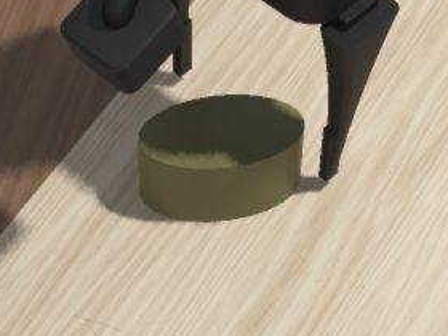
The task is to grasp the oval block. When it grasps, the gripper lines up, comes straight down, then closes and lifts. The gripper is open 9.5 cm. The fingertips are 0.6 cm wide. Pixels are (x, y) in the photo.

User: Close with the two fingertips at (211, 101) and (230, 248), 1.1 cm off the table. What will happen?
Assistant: It's held firmly, and lifts cleanly.
